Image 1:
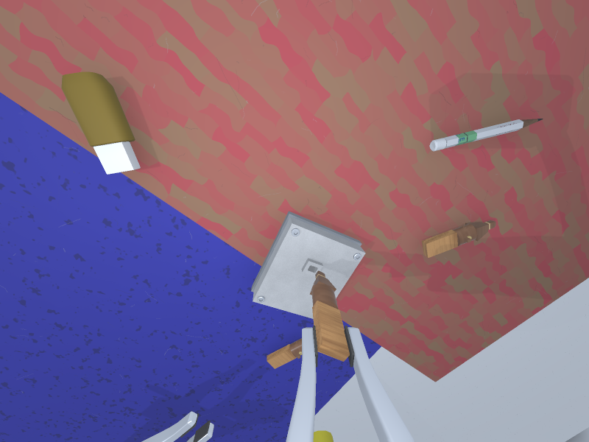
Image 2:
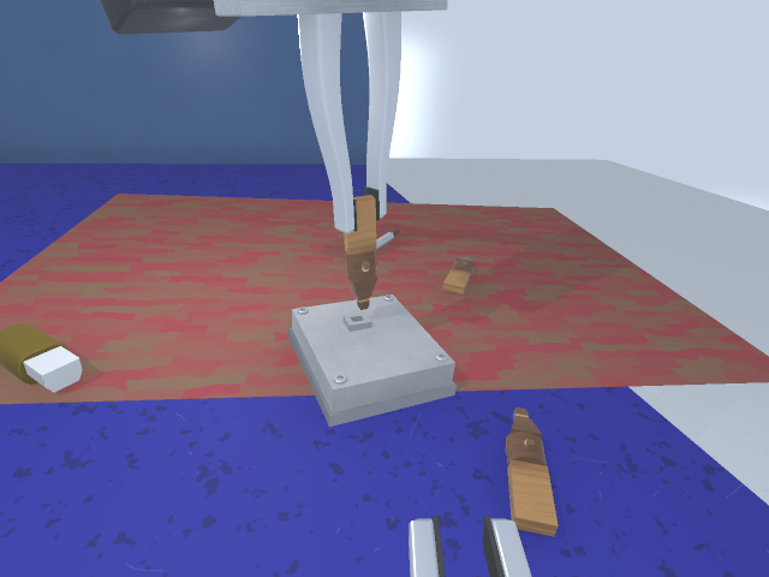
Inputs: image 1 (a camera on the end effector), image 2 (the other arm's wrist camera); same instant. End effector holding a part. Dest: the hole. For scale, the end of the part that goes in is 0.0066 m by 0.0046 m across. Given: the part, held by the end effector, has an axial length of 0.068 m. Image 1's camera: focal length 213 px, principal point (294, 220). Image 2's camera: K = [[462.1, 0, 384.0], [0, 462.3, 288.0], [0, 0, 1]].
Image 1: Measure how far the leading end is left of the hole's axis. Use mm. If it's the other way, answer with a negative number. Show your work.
Leading end at (319, 272), hole at (312, 269)
Gap along the axis ≈ 5.3 mm
Pushed straight in, it lands at (318, 269)
Its miss has a component of 5.3 px right
Scale that way ≈ 1.22 px/mm
Offset = 5.3 / 1.22 = 4.3 mm
Answer: -4.3

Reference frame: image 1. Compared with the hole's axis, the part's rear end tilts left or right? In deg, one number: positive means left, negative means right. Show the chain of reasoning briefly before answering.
Leading end at (319, 272)
50 mm back along its center line: (328, 323)
If it were straight, that would be at (338, 324)
The difference has a component of 8.8 px left
At about 1.72 px/mm, that's 8.8 / 1.72 = 5.1 mm
Its rear end leans asin(5.1 / 50) = 6° that way, so its leading end points right
Answer: 6

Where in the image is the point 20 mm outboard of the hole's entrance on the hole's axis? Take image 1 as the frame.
(317, 285)

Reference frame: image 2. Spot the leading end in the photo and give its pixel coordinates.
(363, 308)

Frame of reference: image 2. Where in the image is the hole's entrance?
(357, 318)

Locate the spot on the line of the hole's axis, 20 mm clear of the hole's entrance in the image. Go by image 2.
(359, 288)

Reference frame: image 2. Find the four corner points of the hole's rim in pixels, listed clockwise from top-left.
(349, 317), (361, 315), (364, 319), (353, 321)

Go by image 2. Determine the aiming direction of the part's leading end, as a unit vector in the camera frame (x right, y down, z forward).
[0.01, 0.85, 0.52]

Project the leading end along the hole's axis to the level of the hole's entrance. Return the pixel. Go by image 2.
(362, 315)

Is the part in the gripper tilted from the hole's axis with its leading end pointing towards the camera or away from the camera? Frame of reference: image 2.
away

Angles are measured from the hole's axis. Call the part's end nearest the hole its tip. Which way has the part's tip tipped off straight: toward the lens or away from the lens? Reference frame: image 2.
Away from the lens, by 4°.
